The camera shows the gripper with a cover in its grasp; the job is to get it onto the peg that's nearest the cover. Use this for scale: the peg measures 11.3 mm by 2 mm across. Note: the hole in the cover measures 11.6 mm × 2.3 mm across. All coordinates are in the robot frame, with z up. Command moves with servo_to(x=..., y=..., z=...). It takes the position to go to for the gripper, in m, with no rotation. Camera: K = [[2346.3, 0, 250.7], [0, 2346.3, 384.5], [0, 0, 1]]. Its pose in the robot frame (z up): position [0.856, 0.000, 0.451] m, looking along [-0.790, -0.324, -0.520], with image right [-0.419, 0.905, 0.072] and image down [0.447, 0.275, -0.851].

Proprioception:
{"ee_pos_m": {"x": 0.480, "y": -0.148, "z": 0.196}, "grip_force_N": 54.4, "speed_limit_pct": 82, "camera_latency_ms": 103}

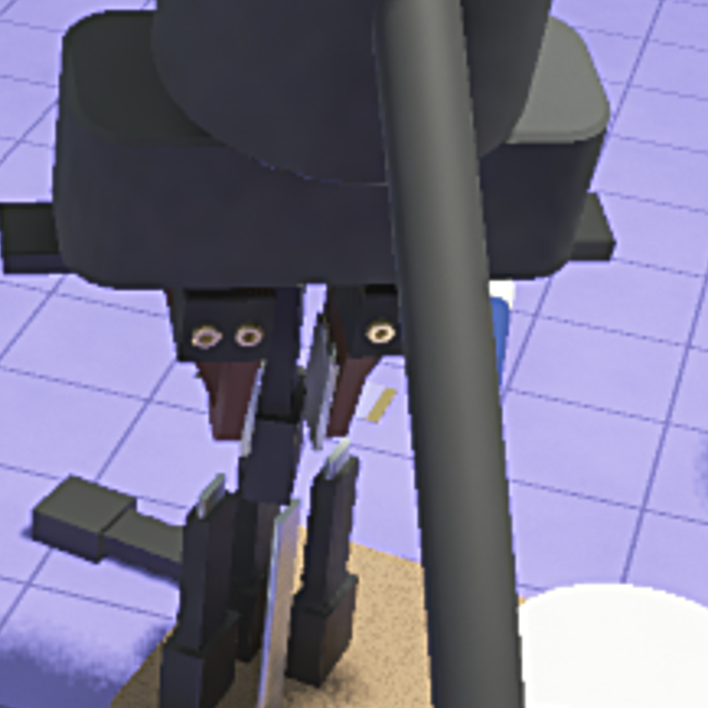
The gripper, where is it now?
{"x": 0.480, "y": -0.148, "z": 0.196}
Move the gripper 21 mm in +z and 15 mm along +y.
servo_to(x=0.480, y=-0.133, z=0.217)
